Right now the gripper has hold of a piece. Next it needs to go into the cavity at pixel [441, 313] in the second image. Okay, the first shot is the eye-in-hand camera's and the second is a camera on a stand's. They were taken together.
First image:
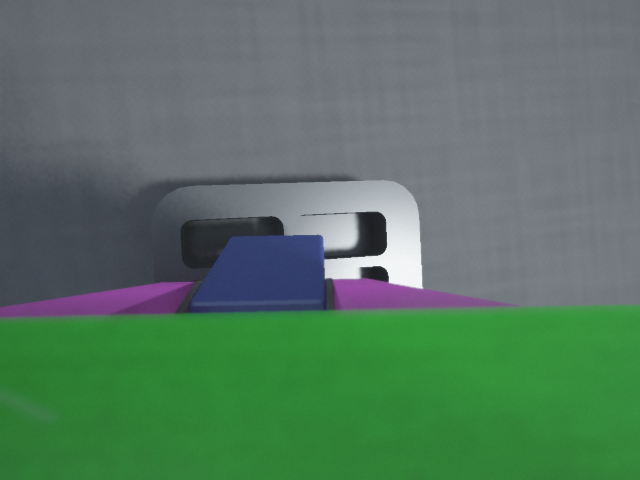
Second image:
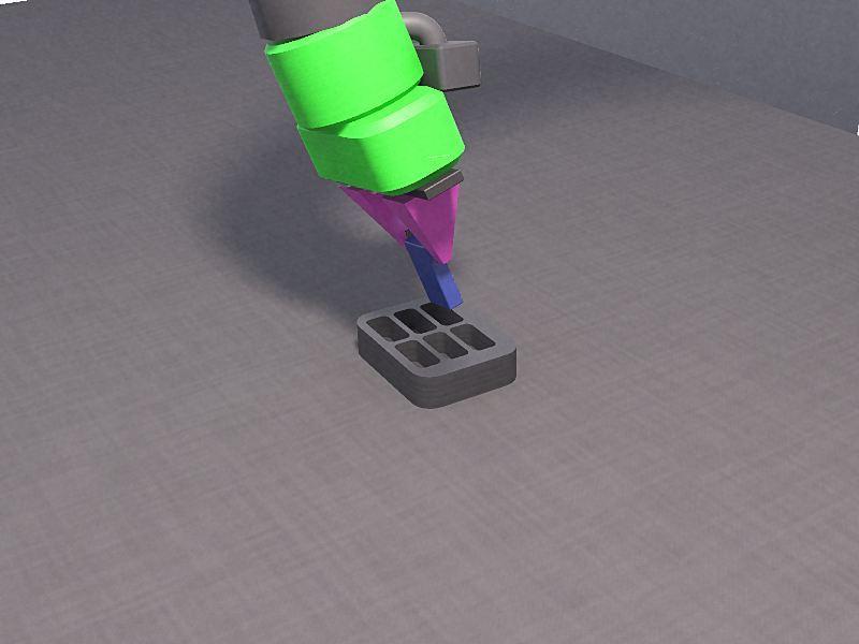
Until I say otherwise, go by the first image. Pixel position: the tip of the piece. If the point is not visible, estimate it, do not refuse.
(277, 251)
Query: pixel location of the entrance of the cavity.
(234, 242)
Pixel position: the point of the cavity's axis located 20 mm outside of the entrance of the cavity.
(235, 244)
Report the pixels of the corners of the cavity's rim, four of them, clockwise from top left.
(179, 220), (282, 215), (285, 262), (182, 269)
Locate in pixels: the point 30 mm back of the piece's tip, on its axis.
(264, 300)
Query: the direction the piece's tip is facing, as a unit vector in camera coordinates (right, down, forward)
[-0.01, -0.31, 0.95]
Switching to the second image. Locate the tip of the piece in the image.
(446, 302)
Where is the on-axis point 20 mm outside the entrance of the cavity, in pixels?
(440, 281)
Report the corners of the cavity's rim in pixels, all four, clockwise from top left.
(417, 306), (438, 299), (466, 320), (444, 326)
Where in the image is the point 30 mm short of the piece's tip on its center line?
(426, 256)
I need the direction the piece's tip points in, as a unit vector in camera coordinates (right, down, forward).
[0.37, 0.84, 0.39]
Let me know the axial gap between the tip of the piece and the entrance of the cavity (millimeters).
12.8 mm
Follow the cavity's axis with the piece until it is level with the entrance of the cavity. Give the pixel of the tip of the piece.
(447, 322)
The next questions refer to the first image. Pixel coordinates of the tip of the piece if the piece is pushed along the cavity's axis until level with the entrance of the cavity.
(272, 249)
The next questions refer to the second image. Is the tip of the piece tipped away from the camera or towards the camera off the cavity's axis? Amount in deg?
Towards, 3°
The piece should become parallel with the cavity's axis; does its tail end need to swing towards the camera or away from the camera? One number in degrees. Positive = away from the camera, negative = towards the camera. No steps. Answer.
-3
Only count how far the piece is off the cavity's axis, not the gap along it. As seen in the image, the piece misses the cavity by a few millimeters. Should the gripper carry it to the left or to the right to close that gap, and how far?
To the left, 3.1 mm
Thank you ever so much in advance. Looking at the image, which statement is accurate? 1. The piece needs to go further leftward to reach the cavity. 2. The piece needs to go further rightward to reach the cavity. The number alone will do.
1
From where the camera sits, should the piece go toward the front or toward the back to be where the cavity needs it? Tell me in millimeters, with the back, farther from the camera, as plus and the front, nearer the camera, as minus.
+11.2 mm
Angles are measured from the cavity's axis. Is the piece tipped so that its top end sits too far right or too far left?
left
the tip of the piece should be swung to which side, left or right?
left
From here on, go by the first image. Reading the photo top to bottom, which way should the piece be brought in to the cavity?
Toward the top
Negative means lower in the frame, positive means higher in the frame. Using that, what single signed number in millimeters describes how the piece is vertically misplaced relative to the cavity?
-2.3 mm
